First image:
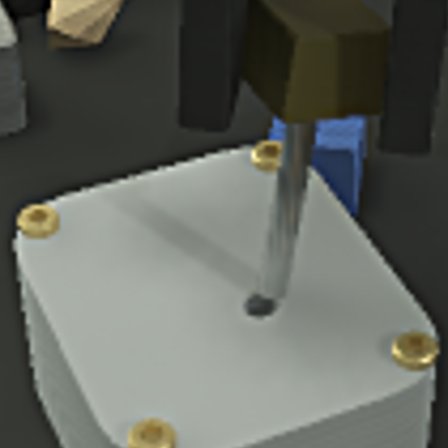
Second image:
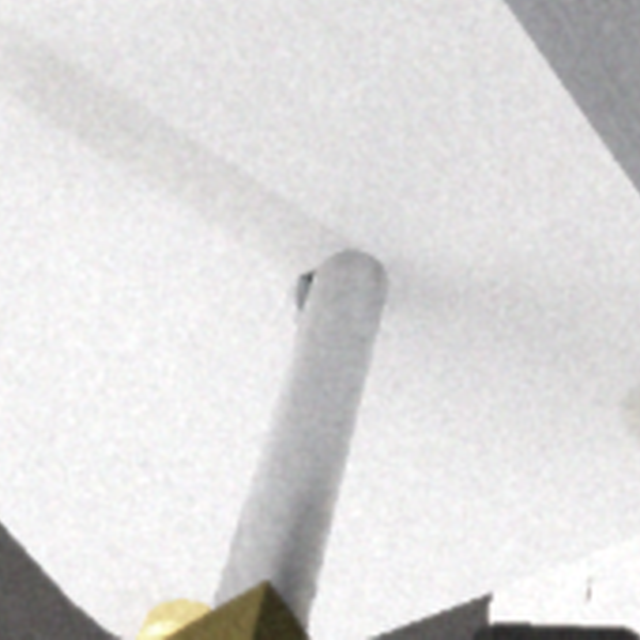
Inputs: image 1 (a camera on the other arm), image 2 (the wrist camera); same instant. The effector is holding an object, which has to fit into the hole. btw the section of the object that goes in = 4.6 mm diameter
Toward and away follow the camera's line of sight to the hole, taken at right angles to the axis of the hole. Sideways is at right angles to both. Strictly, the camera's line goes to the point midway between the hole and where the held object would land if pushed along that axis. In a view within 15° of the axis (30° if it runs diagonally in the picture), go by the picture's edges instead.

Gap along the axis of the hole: 0.6 mm
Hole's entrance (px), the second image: (330, 305)
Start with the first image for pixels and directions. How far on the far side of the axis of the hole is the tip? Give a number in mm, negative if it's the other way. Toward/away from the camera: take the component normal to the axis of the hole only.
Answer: 2.2
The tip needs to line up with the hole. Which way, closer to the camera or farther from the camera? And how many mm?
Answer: Closer, 2.2 mm
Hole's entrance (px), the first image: (259, 304)
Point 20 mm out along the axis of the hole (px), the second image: (207, 617)
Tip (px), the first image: (271, 290)
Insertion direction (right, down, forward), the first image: [-0.01, 0.83, 0.56]
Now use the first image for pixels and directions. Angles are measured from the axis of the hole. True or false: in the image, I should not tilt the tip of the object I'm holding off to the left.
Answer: True
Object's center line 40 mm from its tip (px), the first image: (314, 53)
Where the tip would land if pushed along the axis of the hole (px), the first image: (271, 293)
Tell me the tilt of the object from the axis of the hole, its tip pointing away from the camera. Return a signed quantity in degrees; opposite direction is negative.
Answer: -9
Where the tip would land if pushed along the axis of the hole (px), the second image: (353, 276)
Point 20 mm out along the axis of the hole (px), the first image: (258, 202)
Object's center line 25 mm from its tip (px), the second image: (256, 627)
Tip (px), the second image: (350, 284)
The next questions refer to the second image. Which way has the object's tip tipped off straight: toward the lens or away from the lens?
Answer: Away from the lens, by 12°.
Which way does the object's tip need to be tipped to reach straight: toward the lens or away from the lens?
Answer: Toward the lens, by 12°.
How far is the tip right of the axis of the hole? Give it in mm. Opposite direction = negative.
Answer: 0.7
